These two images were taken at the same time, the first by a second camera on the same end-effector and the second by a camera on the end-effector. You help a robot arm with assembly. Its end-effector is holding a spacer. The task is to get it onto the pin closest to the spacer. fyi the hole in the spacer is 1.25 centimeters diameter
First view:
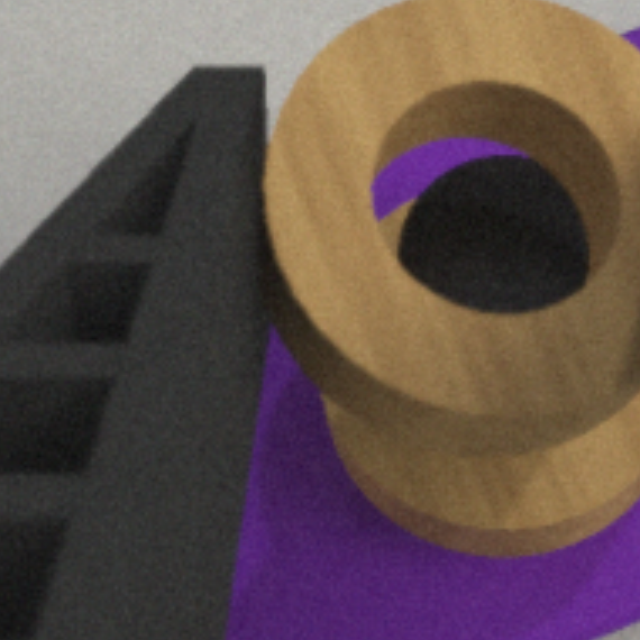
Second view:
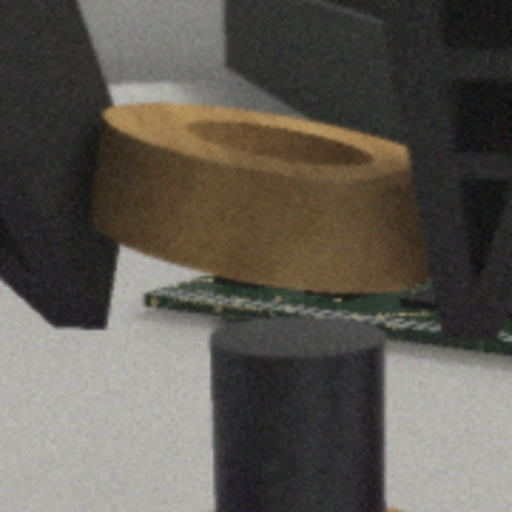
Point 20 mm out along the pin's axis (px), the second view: [292, 37]
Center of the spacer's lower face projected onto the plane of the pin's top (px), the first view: [473, 293]
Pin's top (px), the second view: [297, 336]
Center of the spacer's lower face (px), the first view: [472, 247]
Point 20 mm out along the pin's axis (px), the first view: [509, 94]

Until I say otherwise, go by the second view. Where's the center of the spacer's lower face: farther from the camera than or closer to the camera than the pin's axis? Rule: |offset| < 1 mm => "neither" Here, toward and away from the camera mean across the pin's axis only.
Closer
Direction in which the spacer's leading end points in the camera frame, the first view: [-0.18, 0.36, 0.91]
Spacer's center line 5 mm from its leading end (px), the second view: [275, 170]
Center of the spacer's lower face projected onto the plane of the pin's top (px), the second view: [264, 343]
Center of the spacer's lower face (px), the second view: [262, 244]
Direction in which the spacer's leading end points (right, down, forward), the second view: [-0.18, 0.94, 0.27]
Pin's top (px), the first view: [506, 253]
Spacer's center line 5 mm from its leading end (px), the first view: [490, 210]

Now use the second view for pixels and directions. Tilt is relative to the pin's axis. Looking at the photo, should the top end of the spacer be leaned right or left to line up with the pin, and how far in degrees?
Left, 10°

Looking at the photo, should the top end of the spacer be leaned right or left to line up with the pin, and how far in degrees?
Left, 10°

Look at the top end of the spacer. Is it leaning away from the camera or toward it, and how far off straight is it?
Toward the camera, 2 degrees
